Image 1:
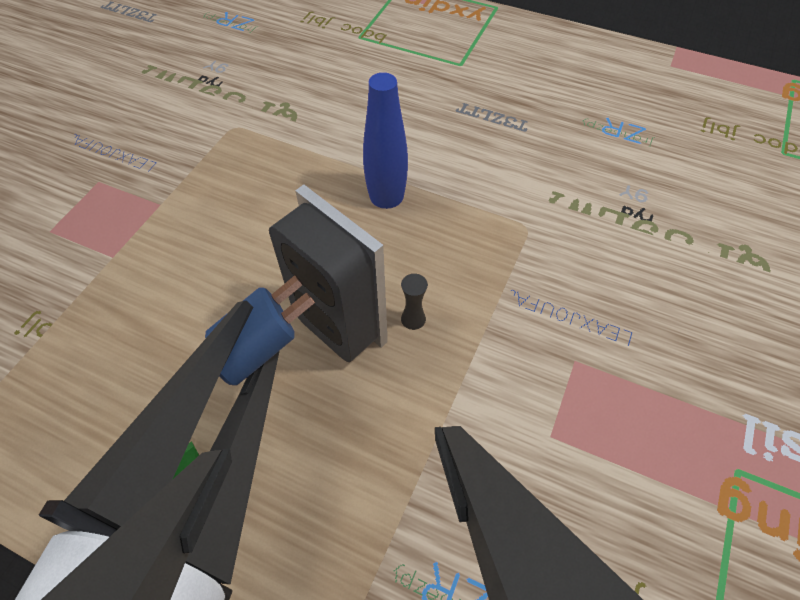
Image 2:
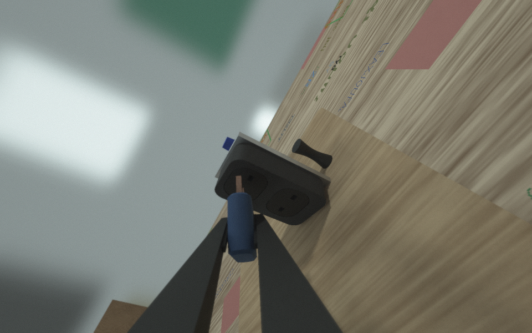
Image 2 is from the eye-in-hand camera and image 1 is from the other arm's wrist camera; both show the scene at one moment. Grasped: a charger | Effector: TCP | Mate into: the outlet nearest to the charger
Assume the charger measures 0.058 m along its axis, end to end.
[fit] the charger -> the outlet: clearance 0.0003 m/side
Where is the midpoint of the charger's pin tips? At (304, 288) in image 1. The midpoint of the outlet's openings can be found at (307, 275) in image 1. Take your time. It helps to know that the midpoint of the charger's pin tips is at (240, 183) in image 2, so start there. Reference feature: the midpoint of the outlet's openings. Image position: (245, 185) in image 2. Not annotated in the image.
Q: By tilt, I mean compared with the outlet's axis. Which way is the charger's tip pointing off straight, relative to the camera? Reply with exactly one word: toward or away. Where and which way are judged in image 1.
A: toward
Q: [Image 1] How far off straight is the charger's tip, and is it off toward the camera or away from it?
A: 20.3°, toward the camera
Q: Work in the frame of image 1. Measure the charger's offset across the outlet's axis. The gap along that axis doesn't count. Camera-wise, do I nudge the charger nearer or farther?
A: farther
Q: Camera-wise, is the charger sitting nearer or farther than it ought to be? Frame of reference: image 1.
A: nearer
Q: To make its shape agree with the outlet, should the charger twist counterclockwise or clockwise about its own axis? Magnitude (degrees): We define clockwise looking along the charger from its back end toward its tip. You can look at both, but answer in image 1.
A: clockwise, 29.6°
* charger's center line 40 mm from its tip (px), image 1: (244, 337)
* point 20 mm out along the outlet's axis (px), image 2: (241, 203)
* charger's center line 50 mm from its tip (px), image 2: (243, 247)
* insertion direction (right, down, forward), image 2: [0.08, -0.67, 0.74]
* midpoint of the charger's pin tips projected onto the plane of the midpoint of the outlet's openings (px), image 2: (242, 175)
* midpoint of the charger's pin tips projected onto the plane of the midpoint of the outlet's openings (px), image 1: (317, 277)
